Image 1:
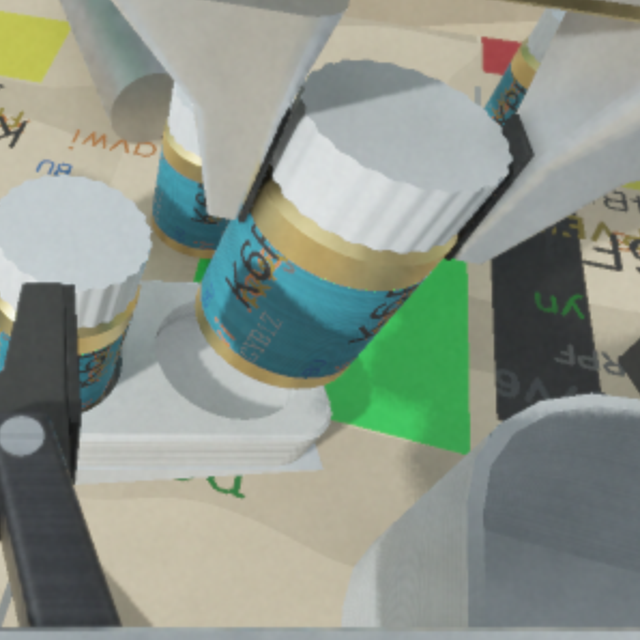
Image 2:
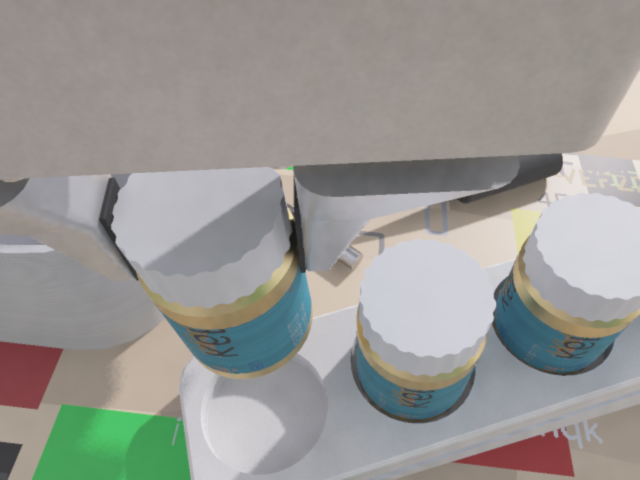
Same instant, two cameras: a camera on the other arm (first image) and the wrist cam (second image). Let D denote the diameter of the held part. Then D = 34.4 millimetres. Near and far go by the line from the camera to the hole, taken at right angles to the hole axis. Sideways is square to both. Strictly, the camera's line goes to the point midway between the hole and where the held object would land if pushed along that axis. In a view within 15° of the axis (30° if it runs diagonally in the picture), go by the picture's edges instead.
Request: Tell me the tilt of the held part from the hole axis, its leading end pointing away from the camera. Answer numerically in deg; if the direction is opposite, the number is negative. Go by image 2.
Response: 0

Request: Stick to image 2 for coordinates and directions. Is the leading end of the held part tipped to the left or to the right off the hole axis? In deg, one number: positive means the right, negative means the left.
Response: 1

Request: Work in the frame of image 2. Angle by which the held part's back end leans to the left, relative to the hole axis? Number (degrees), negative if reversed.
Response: 1

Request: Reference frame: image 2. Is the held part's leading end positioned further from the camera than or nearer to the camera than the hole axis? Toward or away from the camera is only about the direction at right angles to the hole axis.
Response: further

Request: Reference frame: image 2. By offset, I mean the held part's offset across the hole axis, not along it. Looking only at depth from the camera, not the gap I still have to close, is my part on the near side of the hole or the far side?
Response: It's on the far side.
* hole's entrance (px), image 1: (227, 355)
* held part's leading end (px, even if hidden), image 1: (270, 326)
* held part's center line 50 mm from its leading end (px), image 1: (400, 127)
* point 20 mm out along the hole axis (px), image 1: (255, 306)
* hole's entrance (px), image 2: (264, 406)
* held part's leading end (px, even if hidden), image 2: (250, 319)
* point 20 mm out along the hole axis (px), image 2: (252, 383)
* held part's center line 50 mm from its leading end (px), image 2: (199, 205)
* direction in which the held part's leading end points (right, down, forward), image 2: [0.08, 0.55, 0.83]
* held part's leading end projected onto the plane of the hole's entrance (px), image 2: (266, 361)
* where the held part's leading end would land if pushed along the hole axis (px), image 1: (224, 400)
